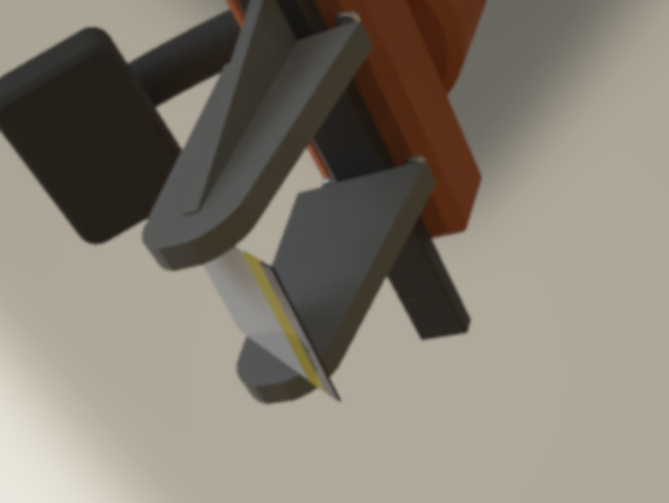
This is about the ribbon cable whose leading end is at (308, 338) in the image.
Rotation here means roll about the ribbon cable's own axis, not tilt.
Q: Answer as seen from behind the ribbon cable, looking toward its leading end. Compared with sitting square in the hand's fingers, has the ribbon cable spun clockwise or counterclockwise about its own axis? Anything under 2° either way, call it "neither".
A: counterclockwise
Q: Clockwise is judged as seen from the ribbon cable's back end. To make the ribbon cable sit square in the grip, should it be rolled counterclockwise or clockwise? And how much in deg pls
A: clockwise, 5°
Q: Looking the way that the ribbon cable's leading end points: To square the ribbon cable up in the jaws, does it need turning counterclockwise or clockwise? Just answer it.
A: clockwise
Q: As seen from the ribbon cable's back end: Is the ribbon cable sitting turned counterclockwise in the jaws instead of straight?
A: yes
